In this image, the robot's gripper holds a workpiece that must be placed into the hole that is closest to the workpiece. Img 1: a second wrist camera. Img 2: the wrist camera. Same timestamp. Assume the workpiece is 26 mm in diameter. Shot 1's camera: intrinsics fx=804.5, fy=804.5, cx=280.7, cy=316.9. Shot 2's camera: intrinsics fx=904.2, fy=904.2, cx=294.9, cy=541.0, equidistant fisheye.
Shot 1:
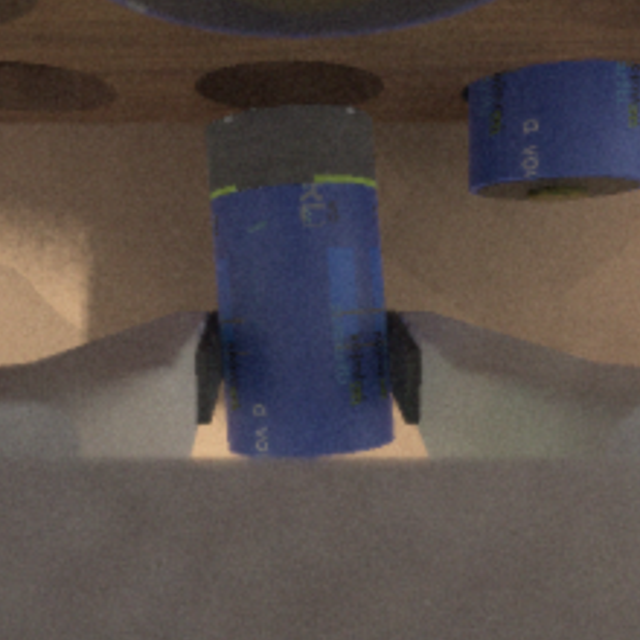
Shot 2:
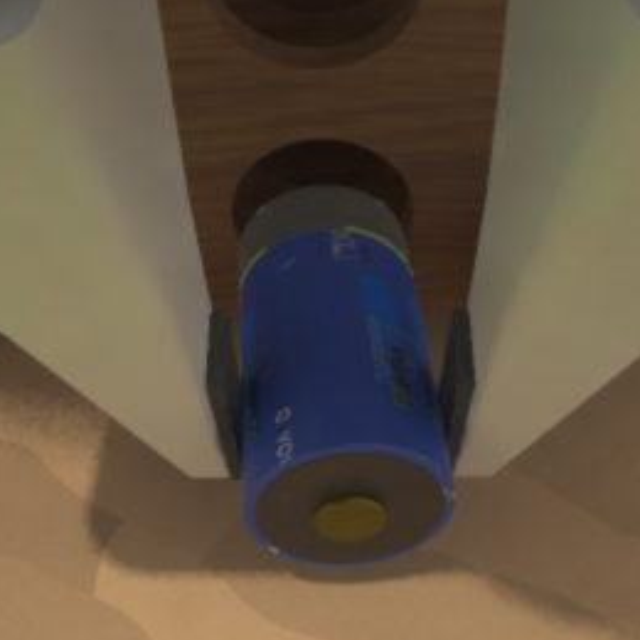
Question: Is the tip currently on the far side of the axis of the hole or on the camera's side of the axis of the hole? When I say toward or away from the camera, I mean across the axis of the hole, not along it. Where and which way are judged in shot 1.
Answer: far side
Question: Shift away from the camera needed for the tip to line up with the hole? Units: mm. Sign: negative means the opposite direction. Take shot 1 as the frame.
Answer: -4.0
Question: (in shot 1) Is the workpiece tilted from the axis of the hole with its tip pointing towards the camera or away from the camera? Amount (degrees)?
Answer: 0.6° away
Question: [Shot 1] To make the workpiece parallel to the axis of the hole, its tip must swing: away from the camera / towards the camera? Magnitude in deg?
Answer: 0.6° towards
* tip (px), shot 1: (287, 124)
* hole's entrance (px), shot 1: (289, 89)
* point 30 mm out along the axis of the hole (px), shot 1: (289, 288)
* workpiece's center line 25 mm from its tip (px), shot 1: (299, 284)
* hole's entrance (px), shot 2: (322, 213)
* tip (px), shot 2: (322, 250)
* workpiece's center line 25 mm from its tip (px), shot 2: (334, 364)
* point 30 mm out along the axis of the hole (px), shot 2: (322, 348)
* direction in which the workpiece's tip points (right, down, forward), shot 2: [-0.05, -0.84, 0.54]
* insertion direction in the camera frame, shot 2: [0.02, -0.85, 0.53]
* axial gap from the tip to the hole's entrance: 4.5 mm
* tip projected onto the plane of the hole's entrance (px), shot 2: (322, 233)
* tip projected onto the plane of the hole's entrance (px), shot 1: (287, 96)
